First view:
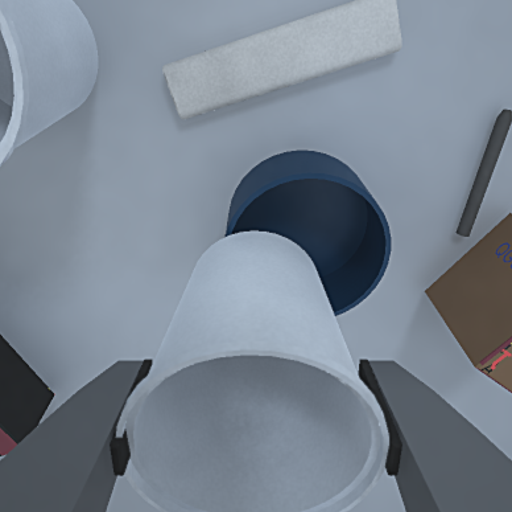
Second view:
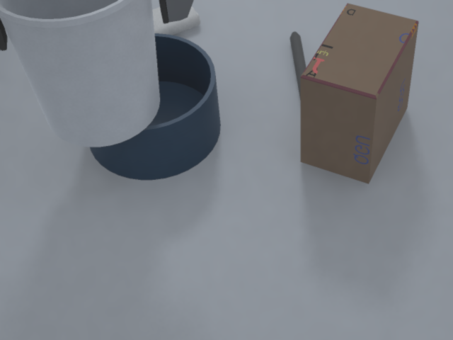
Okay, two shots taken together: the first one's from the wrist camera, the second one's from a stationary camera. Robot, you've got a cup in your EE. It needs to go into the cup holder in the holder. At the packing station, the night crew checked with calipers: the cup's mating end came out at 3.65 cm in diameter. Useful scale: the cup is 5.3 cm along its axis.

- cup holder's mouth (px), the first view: [307, 254]
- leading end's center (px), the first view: [255, 288]
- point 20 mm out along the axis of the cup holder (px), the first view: [316, 293]
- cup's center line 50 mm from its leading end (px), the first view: [252, 441]
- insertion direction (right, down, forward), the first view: [0.00, -0.43, 0.90]
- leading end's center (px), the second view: [103, 104]
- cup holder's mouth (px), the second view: [144, 79]
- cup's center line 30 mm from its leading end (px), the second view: [84, 31]
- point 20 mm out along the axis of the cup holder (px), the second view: [136, 31]
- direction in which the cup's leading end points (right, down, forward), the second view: [0.07, 0.65, 0.76]
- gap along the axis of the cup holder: 2 mm
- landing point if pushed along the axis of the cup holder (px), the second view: [103, 108]
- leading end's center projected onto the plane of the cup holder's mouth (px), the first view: [255, 285]
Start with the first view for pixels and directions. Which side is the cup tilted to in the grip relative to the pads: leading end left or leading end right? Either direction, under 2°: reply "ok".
ok
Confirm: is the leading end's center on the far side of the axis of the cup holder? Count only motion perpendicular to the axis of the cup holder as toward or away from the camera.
yes
